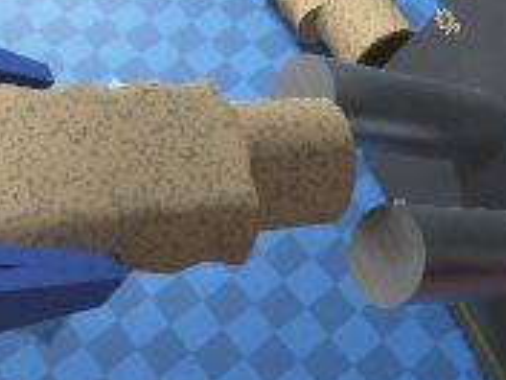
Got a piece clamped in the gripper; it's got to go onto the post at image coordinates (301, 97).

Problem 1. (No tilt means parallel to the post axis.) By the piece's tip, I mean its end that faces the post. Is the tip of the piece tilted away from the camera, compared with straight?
No

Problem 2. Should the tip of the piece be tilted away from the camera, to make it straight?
Yes

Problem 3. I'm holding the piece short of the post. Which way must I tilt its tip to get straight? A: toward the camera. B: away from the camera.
B

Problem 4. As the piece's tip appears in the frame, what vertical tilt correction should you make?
Tip tilted down

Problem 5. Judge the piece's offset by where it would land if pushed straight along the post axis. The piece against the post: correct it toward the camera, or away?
away

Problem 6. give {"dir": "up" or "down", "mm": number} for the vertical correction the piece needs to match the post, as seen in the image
{"dir": "up", "mm": 11.1}

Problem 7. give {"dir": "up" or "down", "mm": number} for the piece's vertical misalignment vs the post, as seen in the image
{"dir": "down", "mm": 11.1}
